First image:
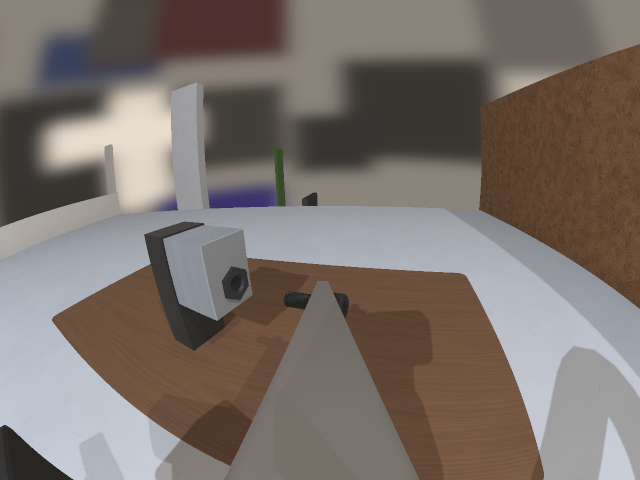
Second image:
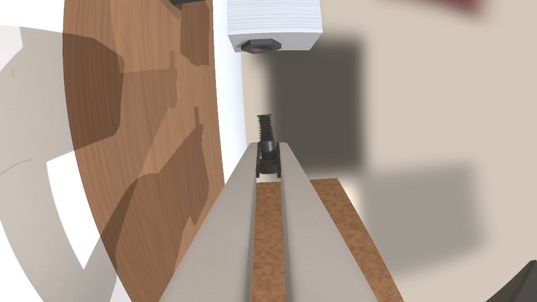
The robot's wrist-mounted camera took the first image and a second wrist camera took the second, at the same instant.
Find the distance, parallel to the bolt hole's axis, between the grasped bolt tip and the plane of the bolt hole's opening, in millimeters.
43.3 mm
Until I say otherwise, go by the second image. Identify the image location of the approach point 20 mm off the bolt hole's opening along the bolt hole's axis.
(262, 78)
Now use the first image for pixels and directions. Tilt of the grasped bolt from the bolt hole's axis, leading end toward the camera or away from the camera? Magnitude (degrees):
3 degrees away
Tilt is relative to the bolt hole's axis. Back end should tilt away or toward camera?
away
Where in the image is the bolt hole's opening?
(237, 283)
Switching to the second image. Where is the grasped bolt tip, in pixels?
(264, 114)
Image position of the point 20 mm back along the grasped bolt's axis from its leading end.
(267, 146)
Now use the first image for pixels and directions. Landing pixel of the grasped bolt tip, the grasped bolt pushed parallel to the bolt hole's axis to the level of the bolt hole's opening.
(235, 285)
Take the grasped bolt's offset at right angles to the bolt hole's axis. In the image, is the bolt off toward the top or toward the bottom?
Bottom
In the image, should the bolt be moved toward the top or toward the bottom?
Top
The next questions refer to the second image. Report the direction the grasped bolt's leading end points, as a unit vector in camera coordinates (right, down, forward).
[-0.11, -0.99, -0.13]
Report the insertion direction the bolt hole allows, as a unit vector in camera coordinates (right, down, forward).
[-0.04, -0.99, -0.14]
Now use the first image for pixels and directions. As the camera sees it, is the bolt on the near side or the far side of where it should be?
the near side
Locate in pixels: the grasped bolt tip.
(287, 298)
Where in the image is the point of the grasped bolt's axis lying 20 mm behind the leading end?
(317, 303)
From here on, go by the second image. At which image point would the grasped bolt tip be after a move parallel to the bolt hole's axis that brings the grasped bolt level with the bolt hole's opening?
(261, 47)
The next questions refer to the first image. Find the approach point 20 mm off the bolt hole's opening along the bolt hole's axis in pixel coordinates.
(259, 289)
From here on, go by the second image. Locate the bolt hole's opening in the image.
(261, 48)
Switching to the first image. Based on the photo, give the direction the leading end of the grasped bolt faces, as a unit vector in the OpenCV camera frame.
[-0.90, -0.04, 0.44]
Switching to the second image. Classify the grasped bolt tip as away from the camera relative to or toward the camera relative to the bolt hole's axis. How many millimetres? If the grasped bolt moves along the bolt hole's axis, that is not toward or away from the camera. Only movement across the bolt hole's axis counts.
2.4 mm toward
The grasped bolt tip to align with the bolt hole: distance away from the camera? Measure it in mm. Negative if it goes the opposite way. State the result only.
2.4
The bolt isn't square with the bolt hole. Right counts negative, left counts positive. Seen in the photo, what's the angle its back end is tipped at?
-4°
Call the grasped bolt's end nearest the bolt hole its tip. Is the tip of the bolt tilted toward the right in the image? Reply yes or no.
no
